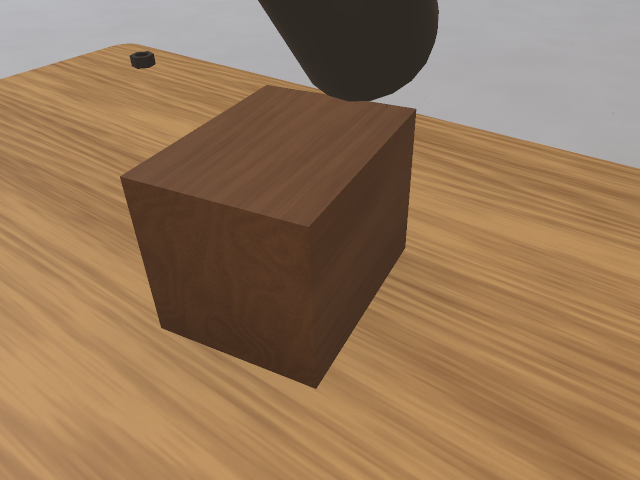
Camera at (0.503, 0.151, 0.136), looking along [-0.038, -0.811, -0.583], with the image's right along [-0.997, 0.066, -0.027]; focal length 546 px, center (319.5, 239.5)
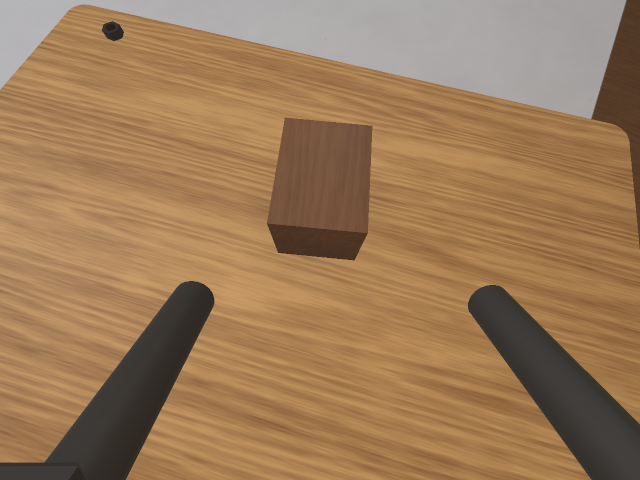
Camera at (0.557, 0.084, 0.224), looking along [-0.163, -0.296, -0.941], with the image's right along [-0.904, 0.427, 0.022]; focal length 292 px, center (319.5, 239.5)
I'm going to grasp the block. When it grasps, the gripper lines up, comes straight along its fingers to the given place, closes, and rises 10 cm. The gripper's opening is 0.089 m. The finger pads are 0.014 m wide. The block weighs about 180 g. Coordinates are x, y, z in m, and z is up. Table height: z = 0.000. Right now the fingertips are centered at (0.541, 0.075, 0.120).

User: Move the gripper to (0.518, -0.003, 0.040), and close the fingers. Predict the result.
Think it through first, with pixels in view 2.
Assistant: Open fingertips: (247, 198) and (373, 201)
Their height above the table: 0.040 m
Way in: clear.
The fingers overlap it by 0.036 m from their tips.
Width at the pads: 0.063 m
Once gripped, the pads press on it about 5° from head-on.
Weight: about 180 g
Center of mass: (321, 193)
The pads can hold that.
Answer: It's held firmly, and lifts cleanly.

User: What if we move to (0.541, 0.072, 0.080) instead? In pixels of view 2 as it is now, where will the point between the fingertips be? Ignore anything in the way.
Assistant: (332, 306)

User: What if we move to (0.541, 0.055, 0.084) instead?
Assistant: (317, 272)

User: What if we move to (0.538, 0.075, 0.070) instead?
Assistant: (338, 311)

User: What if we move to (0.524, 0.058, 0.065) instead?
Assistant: (345, 272)
